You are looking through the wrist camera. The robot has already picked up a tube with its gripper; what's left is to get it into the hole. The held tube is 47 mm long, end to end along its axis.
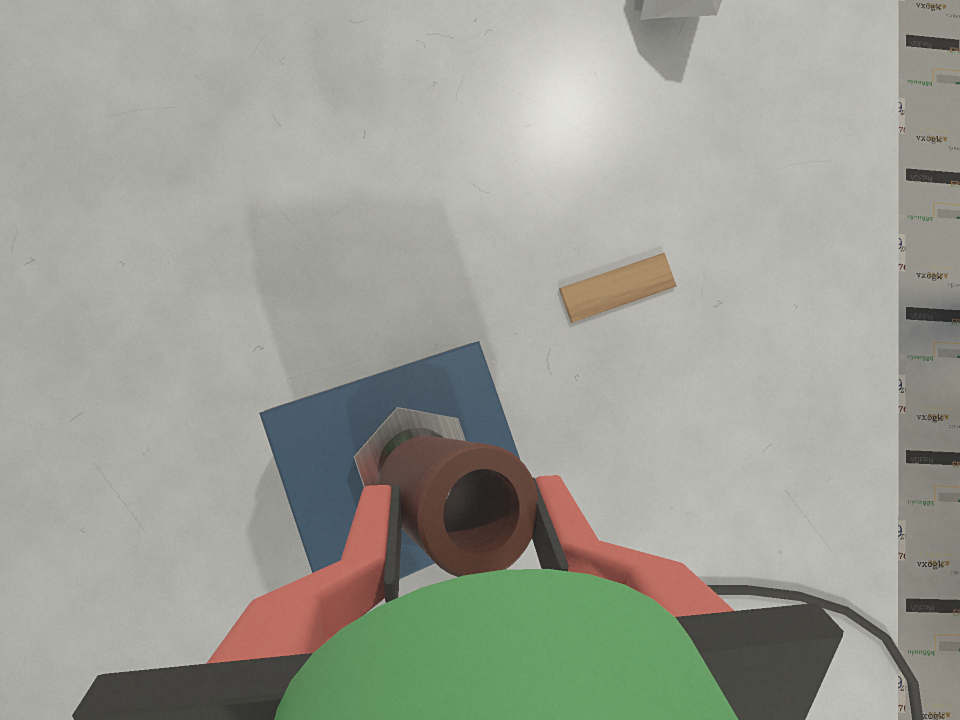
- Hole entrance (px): [417, 466]
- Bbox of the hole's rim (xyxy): [378, 427, 455, 506]
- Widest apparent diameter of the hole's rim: 80 px
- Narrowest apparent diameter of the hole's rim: 76 px
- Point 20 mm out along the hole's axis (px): [423, 473]
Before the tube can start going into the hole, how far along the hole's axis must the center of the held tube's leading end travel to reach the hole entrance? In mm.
Unclear from nearly end-on: probably 29 to 49 mm. A side view would help.
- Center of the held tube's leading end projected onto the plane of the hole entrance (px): [412, 466]
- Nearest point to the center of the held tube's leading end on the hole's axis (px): [431, 482]
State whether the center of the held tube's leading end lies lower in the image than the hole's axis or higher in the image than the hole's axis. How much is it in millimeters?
Higher, 0.1 mm
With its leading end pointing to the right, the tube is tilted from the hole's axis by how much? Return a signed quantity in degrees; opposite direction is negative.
-9
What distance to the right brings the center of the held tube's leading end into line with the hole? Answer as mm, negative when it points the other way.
1.9
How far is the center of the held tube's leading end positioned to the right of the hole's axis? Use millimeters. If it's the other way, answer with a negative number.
-1.9
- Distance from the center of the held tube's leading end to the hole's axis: 1.9 mm
